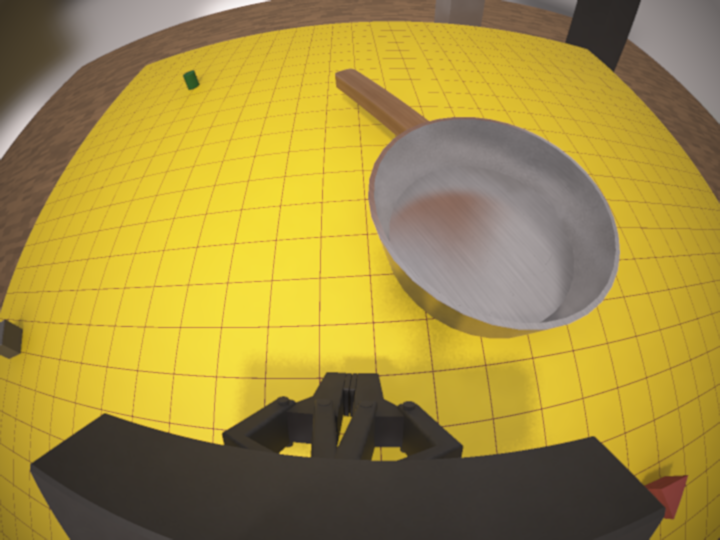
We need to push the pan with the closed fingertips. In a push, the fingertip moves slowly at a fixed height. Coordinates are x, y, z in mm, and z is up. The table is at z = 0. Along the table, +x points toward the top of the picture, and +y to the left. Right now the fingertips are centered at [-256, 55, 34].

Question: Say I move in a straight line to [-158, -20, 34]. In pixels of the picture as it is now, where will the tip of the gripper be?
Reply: [477, 215]

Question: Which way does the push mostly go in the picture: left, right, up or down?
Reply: up

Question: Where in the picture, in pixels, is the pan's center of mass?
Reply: [485, 218]

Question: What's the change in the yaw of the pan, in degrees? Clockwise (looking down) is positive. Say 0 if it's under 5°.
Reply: 0

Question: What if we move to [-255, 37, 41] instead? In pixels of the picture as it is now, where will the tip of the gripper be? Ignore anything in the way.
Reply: [392, 381]

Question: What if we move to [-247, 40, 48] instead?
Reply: [387, 361]

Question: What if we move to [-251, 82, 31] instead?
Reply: [297, 375]

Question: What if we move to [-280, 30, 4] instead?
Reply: [402, 437]

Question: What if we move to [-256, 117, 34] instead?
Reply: [228, 380]

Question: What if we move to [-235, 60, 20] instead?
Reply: [346, 350]
